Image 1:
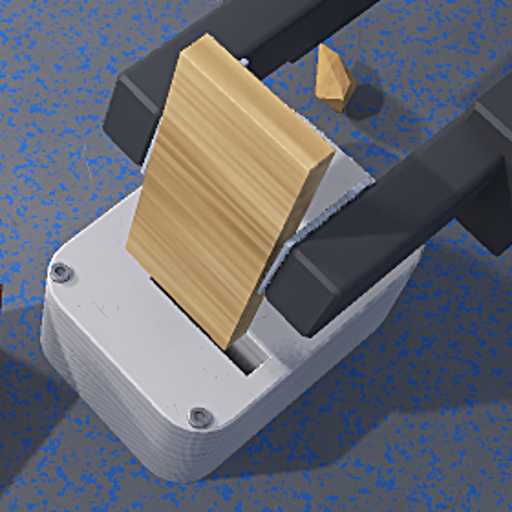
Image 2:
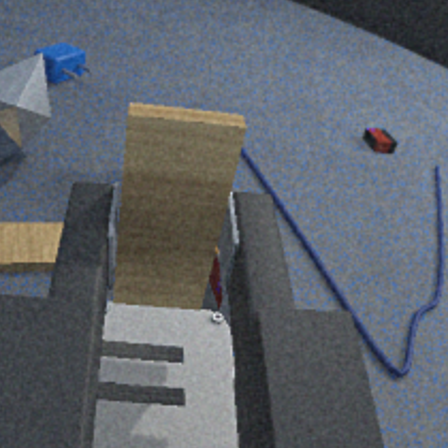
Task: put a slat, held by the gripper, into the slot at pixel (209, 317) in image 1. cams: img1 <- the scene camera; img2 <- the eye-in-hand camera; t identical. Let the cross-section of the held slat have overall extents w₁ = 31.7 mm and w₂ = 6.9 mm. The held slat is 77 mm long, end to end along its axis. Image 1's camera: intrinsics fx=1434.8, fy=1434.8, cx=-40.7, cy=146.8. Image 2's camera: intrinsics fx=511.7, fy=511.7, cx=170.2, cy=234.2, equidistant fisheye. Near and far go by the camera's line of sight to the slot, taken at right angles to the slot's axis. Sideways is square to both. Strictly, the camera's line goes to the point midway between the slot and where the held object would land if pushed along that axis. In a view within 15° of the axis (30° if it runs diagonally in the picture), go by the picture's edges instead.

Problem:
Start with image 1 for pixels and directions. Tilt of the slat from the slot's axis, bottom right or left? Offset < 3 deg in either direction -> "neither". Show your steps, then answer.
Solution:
Bottom at (184, 290)
50 mm back along its center line: (227, 176)
If it were straight, that would be at (219, 176)
The difference has a component of 8.2 px right
At about 5.3 px/mm, that's 8.2 / 5.3 = 1.5 mm
Its tail end leans asin(1.5 / 50) = 2° that way, so its bottom points left
Answer: neither
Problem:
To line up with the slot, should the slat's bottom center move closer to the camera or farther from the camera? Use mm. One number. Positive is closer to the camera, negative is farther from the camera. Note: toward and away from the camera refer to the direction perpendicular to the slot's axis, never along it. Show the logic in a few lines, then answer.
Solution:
Image 1: bottom at (184, 290), slot at (209, 317)
Image 2: bottom at (157, 300), slot at (141, 351)
Let g be the gap along the axis, d the offset away from image 1's camera, and s the offset to the right in image 1
s ≈ -7.1 mm
In image 1 it looks 3.7 mm out along the axis: 0.44 g + 0.9 d + 0.02 s = 3.7
In image 2 it looks 19.6 mm out along the axis: 0.59 g - 0.66 d - 0.47 s = 19.6
Solving: g = 20.9 mm, d = -6.0 mm
Answer: -6.0
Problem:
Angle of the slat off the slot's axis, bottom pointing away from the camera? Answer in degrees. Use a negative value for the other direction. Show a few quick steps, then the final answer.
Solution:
Bottom at (184, 290)
50 mm back along its center line: (227, 176)
If it were straight, that would be at (219, 176)
The difference has a component of 2.6 px farther from the camera
At about 4.44 px/mm, that's 2.6 / 4.44 = 0.6 mm
Its tail end leans asin(0.6 / 50) = 1° that way, so its bottom points closer to the camera
Answer: -1
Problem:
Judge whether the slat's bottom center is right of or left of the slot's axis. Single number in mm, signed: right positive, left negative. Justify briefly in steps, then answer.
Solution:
Bottom at (184, 290), slot at (209, 317)
Gap along the axis ≈ 20.8 mm
Pushed straight in, it lands at (172, 329)
Its miss has a component of 31.0 px left
Scale that way ≈ 4.34 px/mm
Offset = 31.0 / 4.34 = 7.1 mm
Answer: -7.1
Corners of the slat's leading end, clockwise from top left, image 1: (124, 249), (146, 232), (246, 332), (224, 351)
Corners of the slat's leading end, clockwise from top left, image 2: (114, 289), (199, 296), (200, 310), (113, 303)
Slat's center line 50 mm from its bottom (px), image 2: (174, 192)
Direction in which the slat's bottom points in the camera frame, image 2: [-0.12, 0.73, 0.67]
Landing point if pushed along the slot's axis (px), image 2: (150, 334)
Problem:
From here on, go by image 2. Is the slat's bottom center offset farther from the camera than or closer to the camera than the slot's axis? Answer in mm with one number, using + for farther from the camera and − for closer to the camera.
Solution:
+9.1
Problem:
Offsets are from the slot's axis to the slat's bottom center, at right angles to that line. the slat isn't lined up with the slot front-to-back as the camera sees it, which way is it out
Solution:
back, away from the camera
